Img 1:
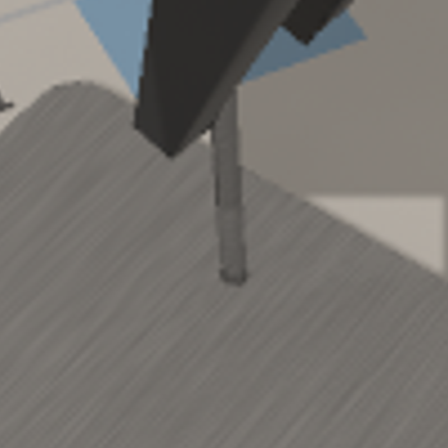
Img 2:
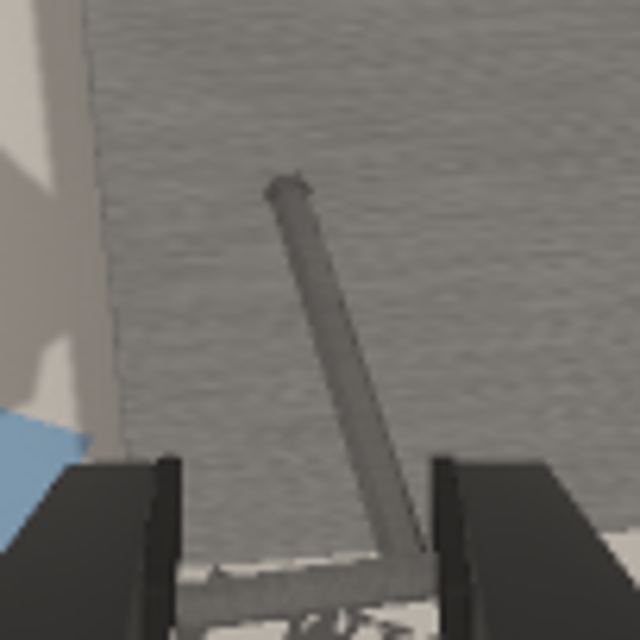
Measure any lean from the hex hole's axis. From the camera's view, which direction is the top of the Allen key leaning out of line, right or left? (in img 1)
Left
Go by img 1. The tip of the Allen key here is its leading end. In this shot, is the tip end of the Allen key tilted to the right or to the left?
It's tilted to the right.
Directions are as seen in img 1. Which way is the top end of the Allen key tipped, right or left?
It's tipped left.
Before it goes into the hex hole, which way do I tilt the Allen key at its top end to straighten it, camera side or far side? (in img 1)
Far side
